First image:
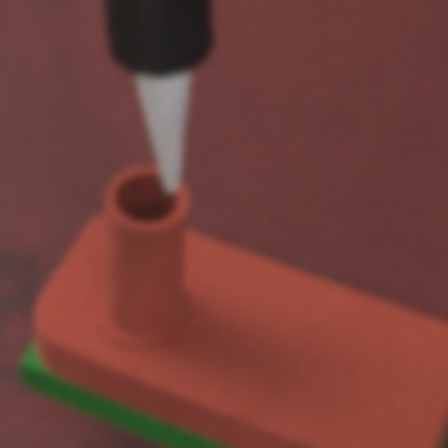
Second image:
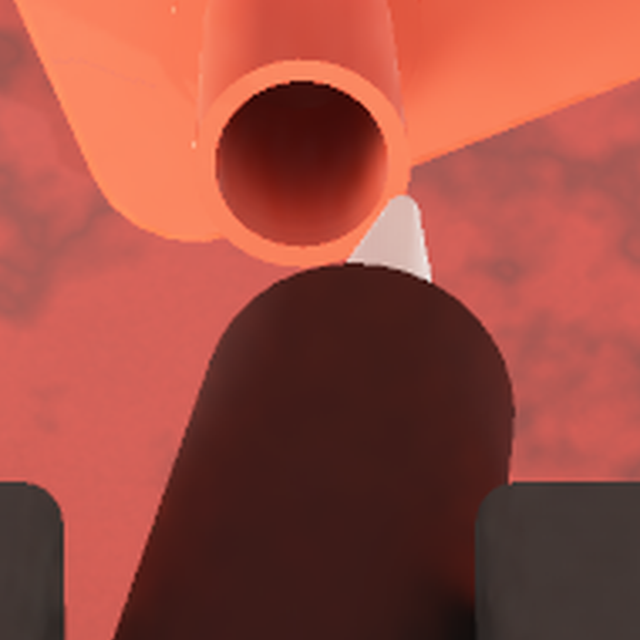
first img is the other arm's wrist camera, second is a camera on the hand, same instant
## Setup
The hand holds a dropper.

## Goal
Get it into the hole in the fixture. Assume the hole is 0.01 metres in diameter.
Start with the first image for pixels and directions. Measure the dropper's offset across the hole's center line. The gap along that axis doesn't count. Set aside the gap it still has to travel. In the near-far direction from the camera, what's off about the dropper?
It's too near the camera.
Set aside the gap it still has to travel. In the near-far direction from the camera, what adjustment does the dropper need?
Move it farther from the camera.
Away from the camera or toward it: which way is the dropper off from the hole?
toward
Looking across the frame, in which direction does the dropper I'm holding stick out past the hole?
To the right.
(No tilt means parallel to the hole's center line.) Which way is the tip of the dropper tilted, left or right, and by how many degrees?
Right, 5 degrees
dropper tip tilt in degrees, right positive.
5
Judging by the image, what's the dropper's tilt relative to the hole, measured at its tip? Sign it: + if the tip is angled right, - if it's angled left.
5°
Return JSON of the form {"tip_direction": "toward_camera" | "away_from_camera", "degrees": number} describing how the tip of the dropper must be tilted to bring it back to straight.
{"tip_direction": "away_from_camera", "degrees": 4}
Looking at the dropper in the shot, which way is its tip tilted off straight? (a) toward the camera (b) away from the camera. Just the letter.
a
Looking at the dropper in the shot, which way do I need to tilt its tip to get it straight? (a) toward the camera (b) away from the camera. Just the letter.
b
